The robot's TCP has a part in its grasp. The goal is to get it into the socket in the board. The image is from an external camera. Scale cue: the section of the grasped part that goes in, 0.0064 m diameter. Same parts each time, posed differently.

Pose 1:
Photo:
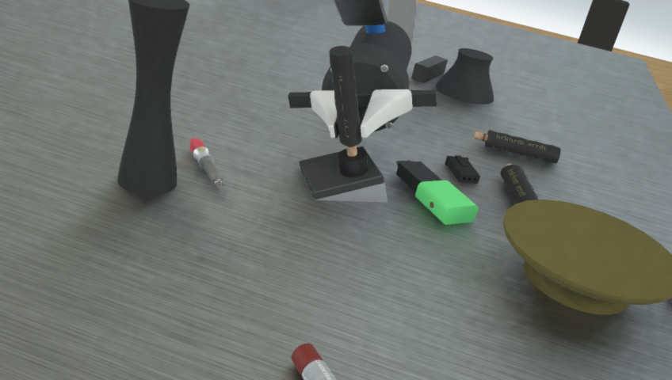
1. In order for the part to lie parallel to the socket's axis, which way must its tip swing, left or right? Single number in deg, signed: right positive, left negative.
0.0
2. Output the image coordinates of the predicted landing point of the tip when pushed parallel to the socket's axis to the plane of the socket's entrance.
(352,154)

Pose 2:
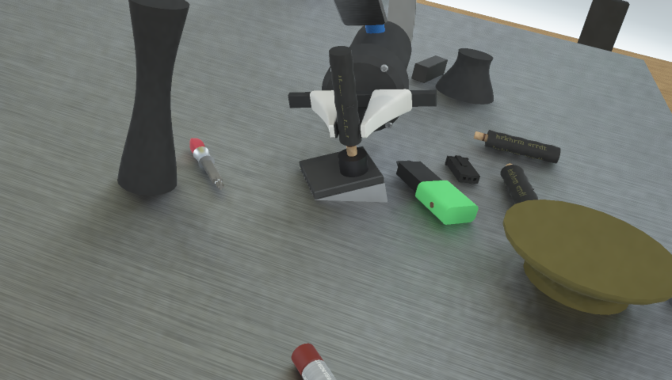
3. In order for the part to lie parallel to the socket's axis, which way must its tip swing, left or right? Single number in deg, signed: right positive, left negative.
-0.2
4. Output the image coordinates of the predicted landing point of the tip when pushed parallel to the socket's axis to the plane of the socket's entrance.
(352,154)

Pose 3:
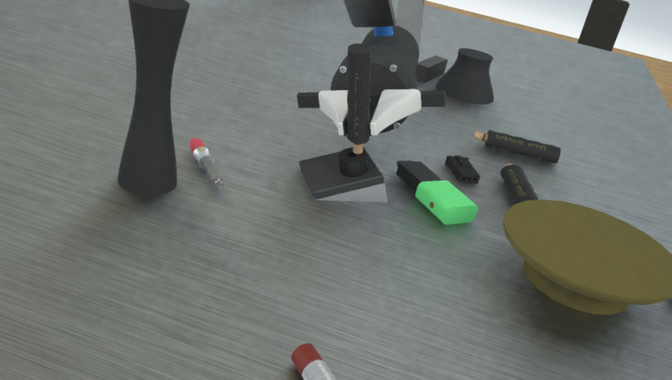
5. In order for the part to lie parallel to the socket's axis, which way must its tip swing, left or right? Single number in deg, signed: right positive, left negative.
6.0
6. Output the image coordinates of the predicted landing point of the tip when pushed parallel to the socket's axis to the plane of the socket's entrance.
(357,152)

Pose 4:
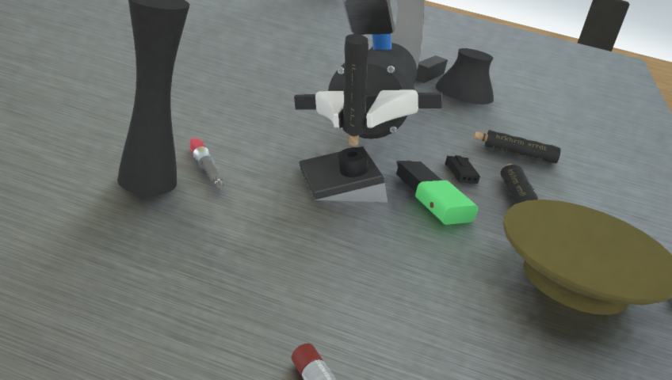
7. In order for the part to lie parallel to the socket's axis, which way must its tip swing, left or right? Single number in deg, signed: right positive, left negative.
7.1
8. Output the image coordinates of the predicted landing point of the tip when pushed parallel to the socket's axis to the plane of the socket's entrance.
(354,152)

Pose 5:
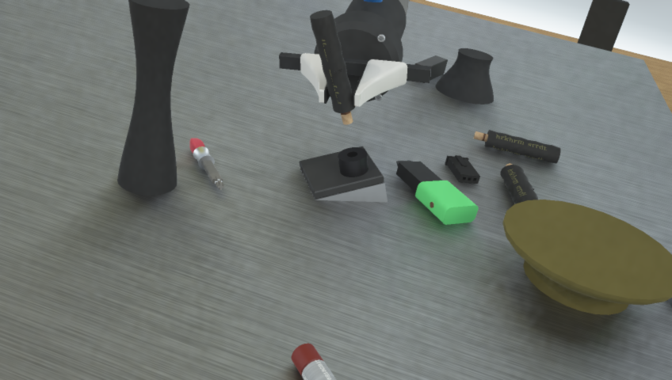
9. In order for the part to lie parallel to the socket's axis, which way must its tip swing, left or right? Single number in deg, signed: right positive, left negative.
-6.9
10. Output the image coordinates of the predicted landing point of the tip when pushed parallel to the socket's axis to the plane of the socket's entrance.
(351,153)
